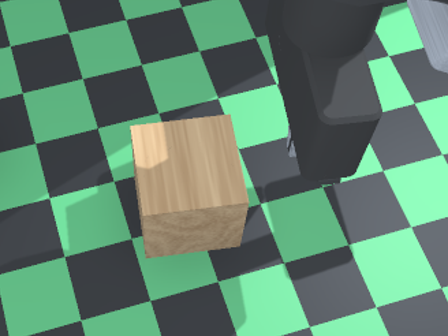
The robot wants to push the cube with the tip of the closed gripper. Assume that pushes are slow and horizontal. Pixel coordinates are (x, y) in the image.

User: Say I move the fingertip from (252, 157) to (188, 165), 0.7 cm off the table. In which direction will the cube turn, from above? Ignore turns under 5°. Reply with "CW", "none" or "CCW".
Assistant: CCW
